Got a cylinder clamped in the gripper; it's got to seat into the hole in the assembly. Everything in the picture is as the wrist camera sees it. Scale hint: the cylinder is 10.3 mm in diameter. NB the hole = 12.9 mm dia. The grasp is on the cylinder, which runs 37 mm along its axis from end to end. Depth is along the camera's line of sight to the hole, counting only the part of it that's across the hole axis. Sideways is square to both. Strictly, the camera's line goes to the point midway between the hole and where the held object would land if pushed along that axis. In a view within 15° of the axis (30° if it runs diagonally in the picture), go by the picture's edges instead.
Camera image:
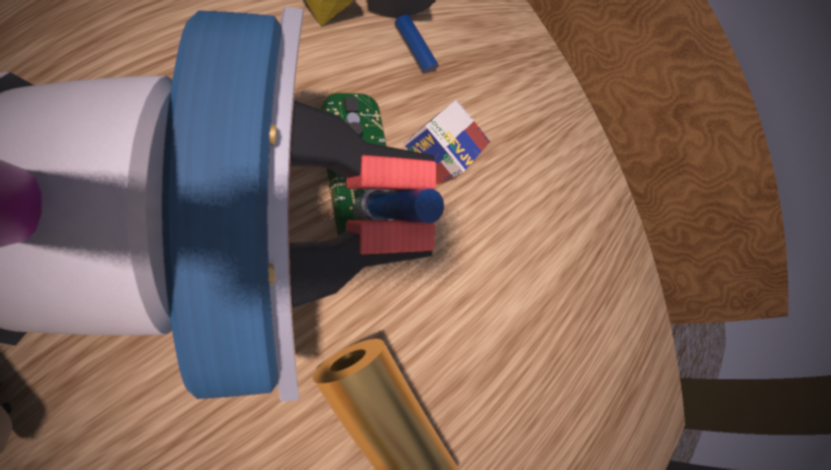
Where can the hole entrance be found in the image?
x=380, y=205

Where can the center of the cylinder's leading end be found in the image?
x=379, y=204

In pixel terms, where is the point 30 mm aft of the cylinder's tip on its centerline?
x=417, y=205

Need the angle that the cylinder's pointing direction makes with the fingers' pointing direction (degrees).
90°

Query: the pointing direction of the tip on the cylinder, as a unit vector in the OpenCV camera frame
[-0.48, -0.07, 0.87]

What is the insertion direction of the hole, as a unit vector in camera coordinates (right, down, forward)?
[-0.48, 0.17, 0.86]

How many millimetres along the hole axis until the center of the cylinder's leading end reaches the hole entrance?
1.4 mm

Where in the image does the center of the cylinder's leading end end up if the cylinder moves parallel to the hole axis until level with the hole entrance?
x=378, y=205

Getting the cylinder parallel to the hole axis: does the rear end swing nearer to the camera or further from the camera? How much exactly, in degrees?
Further, 7°

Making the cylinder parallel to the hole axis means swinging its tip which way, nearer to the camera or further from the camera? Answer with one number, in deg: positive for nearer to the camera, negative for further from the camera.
7

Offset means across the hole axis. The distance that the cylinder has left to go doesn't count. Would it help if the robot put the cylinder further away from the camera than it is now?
Yes

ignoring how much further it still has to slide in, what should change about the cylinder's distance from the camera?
make it farther
